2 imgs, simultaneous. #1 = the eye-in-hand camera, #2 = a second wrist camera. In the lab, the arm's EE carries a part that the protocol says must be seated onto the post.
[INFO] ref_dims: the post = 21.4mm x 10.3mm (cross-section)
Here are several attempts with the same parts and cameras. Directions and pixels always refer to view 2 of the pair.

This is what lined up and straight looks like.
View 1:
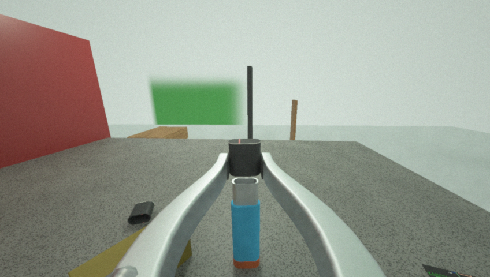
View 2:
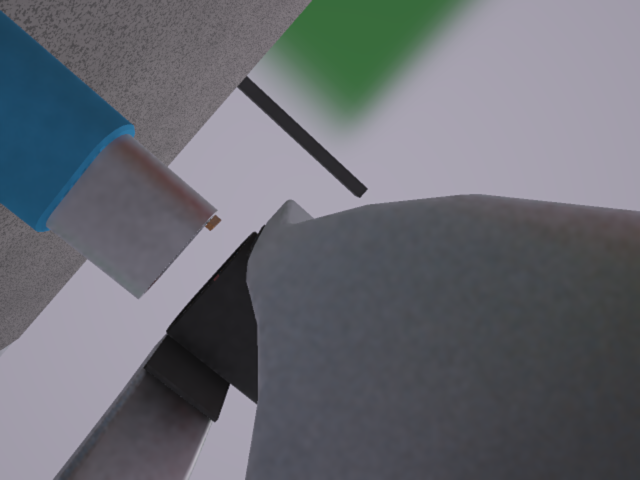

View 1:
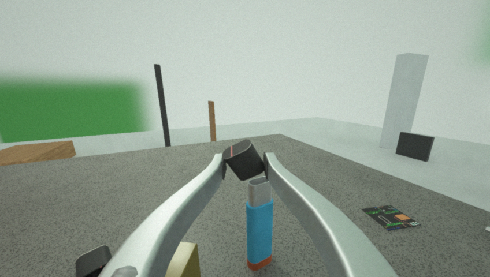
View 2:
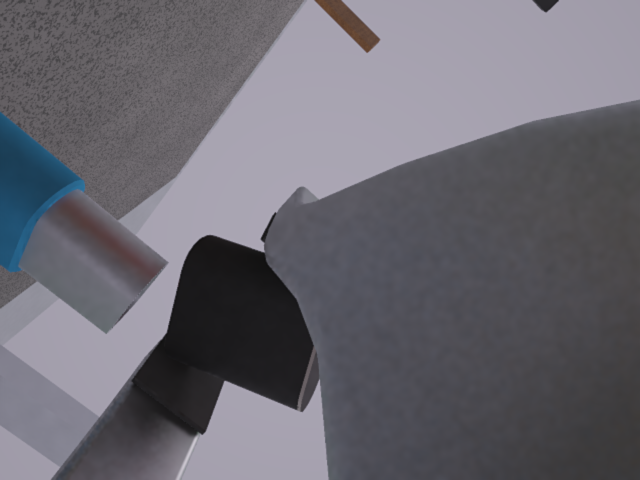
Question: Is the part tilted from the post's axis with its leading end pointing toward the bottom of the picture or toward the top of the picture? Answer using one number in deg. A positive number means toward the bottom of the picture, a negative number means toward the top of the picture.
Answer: 16

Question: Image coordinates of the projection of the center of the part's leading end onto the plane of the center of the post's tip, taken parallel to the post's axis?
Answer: (161, 271)

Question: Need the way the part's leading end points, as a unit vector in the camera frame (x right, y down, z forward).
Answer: [-0.93, -0.30, 0.22]

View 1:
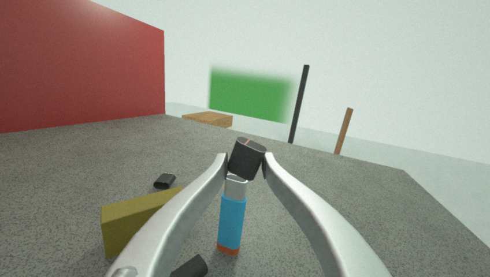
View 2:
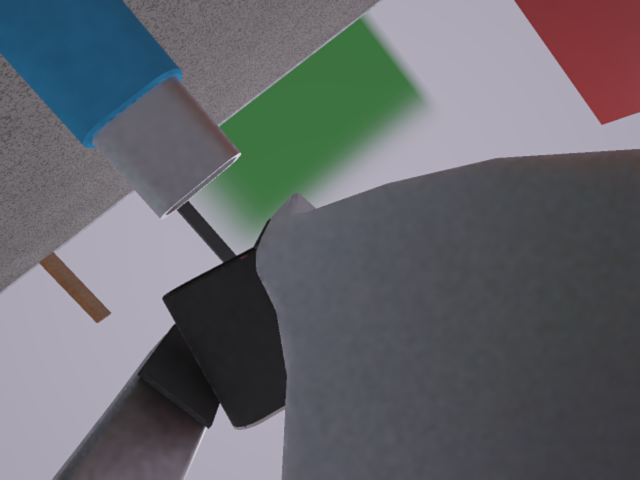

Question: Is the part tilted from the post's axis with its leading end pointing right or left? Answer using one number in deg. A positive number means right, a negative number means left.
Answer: 13

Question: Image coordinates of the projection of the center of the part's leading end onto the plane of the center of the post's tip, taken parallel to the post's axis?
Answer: (168, 202)

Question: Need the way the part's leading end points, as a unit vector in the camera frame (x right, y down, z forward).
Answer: [-0.45, -0.89, -0.10]
